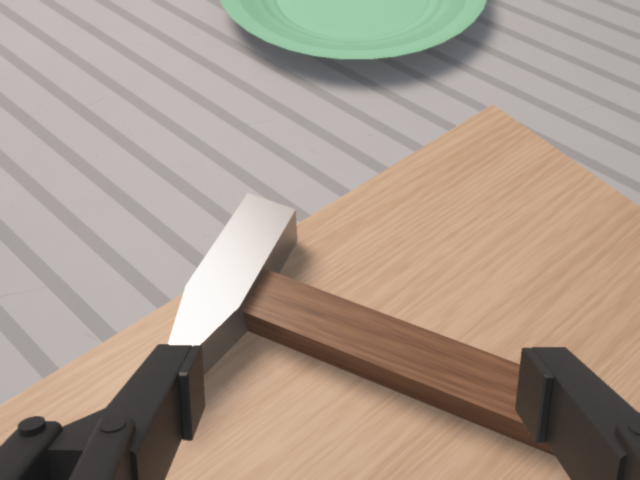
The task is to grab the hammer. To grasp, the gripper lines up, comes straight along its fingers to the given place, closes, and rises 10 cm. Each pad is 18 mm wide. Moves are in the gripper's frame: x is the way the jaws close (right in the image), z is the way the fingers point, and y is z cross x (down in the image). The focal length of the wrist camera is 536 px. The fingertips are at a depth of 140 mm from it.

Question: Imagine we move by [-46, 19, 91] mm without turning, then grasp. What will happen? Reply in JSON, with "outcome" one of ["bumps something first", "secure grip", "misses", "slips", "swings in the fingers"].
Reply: {"outcome": "bumps something first"}
